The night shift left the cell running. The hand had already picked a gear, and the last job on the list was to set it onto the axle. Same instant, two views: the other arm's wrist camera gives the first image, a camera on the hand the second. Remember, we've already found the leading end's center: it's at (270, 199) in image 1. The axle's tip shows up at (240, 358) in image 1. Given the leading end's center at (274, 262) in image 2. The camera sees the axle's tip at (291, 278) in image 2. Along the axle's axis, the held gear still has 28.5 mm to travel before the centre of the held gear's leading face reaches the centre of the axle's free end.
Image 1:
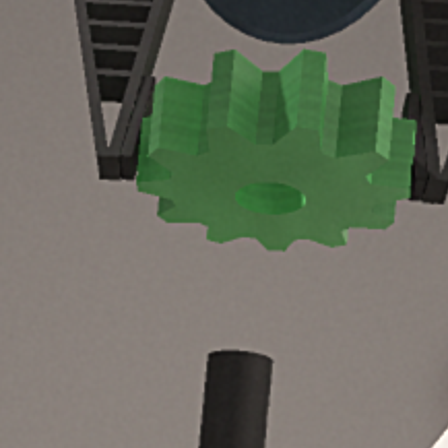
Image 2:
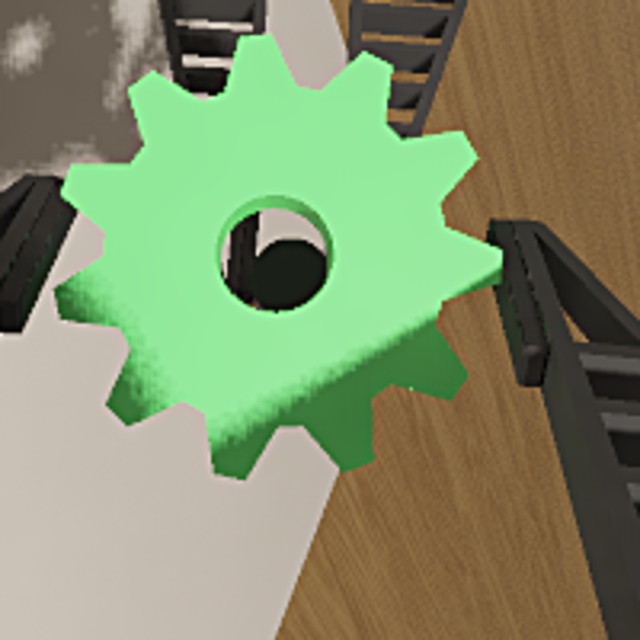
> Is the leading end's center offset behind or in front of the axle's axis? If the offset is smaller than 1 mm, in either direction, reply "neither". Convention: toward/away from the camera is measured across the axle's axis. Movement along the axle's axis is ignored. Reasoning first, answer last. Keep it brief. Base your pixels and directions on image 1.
Leading end at (270, 199), axle at (240, 358)
Gap along the axis ≈ 28.5 mm
Pushed straight on, it lands at (254, 360)
Its miss has a component of 0.2 px away from the viewer
Scale that way ≈ 1.35 px/mm
Offset = 0.2 / 1.35 = 0.1 mm
=> neither
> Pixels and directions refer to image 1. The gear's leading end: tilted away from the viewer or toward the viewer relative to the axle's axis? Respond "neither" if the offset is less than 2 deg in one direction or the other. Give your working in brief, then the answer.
Leading end at (270, 199)
10 mm back along its center line: (275, 142)
If it were straight, that would be at (275, 142)
The difference has a component of 0.0 px toward the viewer
At about 3.01 px/mm, that's 0.0 / 3.01 = 0.0 mm
Its back end leans asin(0.0 / 10) = 0° that way
=> neither
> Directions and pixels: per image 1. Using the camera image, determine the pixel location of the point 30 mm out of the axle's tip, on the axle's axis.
(256, 189)
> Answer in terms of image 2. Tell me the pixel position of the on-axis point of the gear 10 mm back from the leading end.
(274, 254)
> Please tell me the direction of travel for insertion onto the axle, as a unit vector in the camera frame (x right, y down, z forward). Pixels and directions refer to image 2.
[0.04, 0.11, 0.99]
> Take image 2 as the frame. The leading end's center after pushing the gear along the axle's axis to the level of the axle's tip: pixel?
(273, 278)
